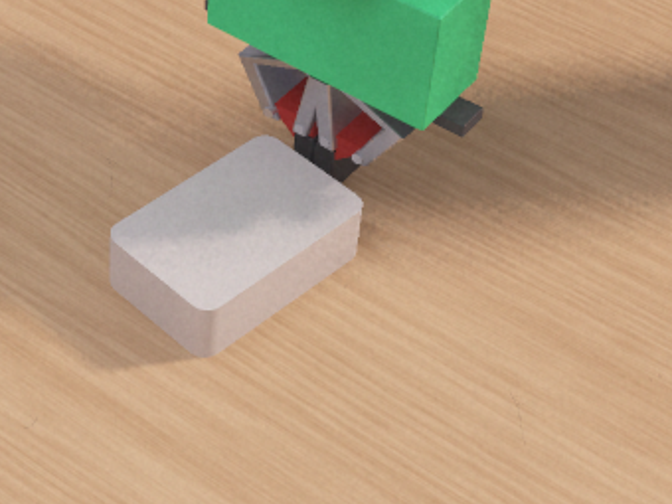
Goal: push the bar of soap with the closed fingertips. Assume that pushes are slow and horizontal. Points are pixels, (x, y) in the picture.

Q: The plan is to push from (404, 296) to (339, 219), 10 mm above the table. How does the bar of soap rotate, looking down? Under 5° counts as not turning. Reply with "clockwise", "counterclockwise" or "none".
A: counterclockwise
